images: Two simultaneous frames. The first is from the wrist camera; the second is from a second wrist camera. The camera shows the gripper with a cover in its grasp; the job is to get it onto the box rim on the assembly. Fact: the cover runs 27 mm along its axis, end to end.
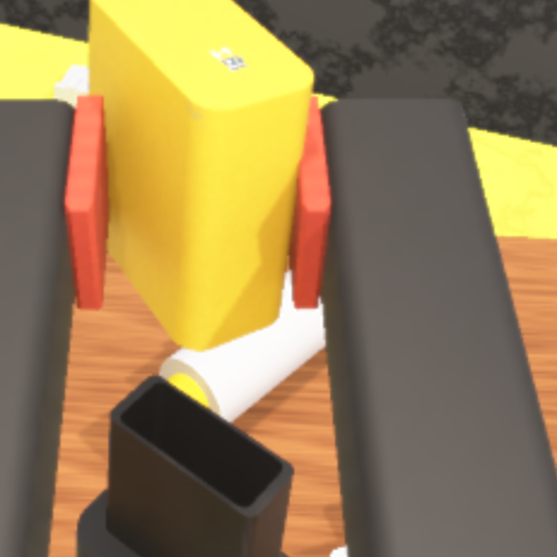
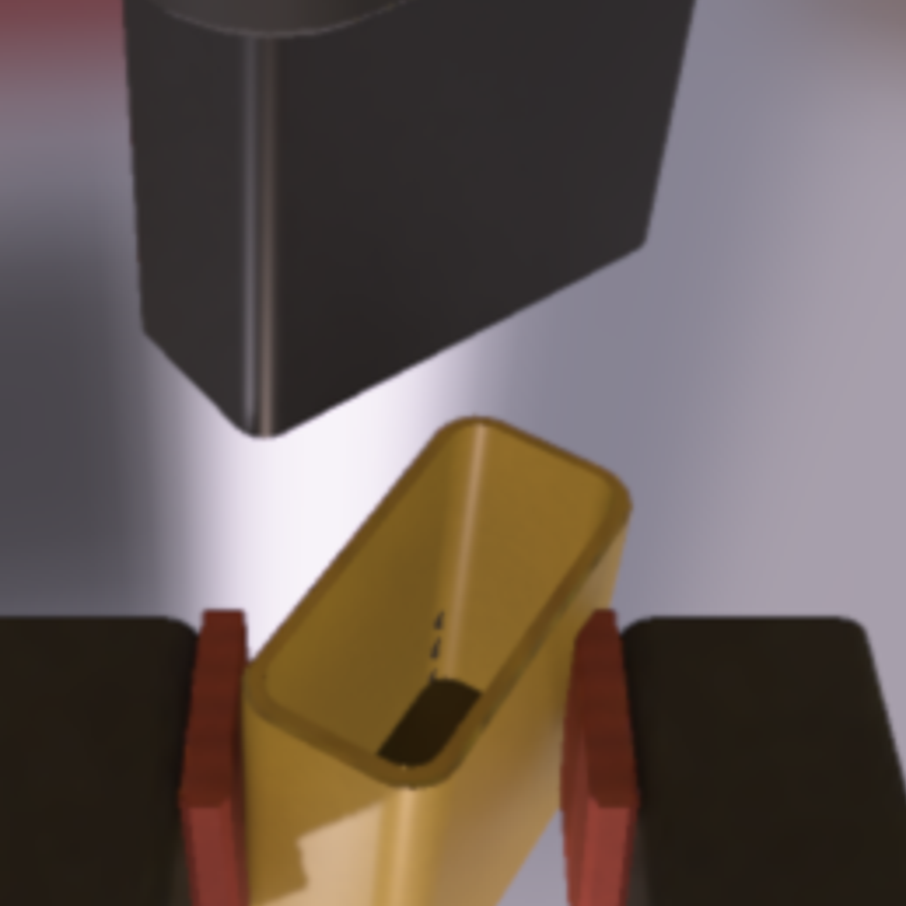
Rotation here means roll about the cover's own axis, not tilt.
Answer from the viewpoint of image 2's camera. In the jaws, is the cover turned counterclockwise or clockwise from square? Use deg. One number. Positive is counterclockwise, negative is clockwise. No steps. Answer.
-30.2

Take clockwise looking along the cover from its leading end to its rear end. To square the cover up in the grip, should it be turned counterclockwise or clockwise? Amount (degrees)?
Counterclockwise, 30.2°

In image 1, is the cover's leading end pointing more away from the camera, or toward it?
Away
